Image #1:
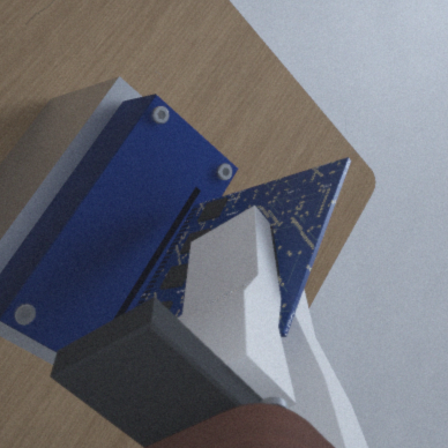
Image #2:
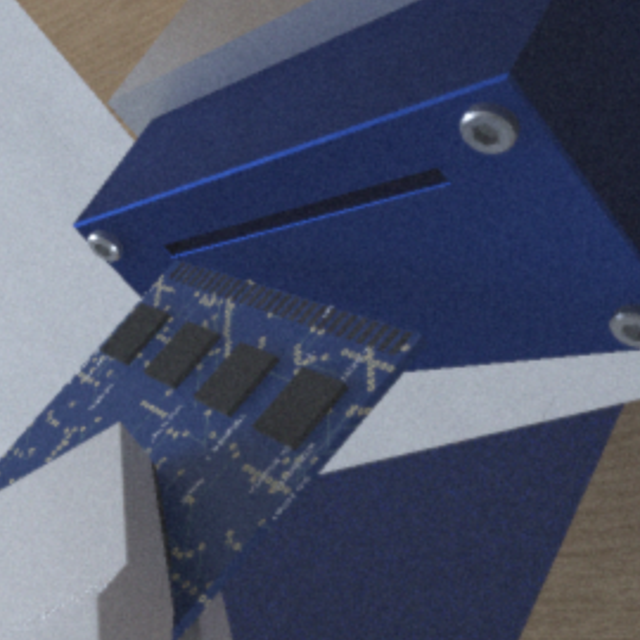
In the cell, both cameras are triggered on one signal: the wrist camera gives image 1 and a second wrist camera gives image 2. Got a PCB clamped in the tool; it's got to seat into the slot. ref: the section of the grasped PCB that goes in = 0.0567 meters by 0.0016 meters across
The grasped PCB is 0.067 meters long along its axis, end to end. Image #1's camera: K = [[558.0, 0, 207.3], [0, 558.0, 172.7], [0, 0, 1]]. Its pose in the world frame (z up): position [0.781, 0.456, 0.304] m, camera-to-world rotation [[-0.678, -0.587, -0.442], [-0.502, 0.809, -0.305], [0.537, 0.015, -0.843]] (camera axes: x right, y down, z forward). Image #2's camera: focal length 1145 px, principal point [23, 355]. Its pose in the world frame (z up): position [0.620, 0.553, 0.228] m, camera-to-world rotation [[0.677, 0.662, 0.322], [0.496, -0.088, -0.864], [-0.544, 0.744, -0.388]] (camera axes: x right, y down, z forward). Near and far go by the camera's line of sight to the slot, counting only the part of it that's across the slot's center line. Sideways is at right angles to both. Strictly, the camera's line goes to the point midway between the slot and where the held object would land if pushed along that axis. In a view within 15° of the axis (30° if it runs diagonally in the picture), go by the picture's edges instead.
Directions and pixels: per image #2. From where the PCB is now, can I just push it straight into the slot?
No. Swing the PCB's back end 8° right and 16° toward the camera, pivoting on its leading end. Twist it 8° counterclockwise, as seen from its back end. Shift the PCB 6 mm left and 3 mm away from the camera. Then guide it straight in.
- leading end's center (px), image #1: [159, 268]
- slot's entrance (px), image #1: [157, 254]
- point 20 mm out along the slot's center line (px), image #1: [185, 263]
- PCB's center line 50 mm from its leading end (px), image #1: [269, 246]
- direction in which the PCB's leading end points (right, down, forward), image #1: [-0.66, 0.24, 0.71]
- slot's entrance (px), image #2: [284, 219]
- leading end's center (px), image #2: [284, 293]
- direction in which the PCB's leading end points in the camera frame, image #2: [0.66, -0.74, 0.10]
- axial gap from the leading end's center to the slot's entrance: 13 mm
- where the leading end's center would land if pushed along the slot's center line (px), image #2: [324, 229]
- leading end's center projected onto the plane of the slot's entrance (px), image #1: [142, 262]
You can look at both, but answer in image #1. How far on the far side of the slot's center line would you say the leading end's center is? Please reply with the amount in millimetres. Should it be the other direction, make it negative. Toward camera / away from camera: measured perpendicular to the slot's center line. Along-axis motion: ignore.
-5
